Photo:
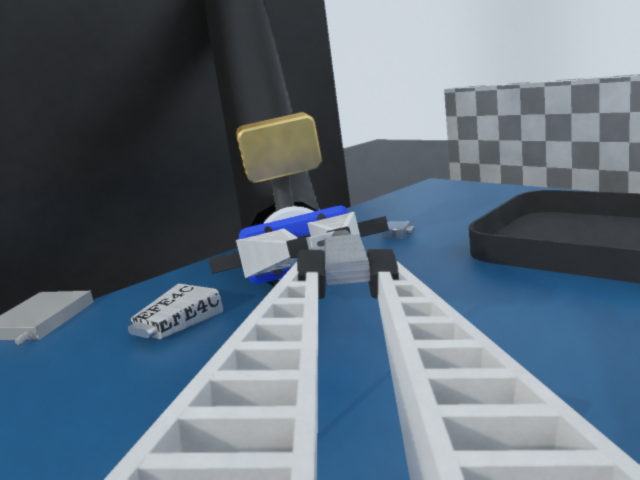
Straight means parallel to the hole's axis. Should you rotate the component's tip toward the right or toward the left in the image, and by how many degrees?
Toward the left, 6°

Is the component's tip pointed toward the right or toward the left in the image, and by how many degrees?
Toward the right, 6°

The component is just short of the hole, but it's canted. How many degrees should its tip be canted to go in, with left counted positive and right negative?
+6°

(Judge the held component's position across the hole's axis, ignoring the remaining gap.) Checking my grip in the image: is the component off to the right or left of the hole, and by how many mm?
Right, 5 mm

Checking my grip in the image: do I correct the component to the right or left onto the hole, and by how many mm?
Left, 5 mm

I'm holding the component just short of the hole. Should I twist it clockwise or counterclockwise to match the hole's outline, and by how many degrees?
Counterclockwise, 8 degrees.

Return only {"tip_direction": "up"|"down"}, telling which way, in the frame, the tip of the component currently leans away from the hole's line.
{"tip_direction": "up"}

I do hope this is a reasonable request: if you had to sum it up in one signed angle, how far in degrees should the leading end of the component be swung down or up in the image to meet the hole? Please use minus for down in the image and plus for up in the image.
-12°

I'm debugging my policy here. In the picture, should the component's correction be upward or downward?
Downward

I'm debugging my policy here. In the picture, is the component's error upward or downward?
Upward
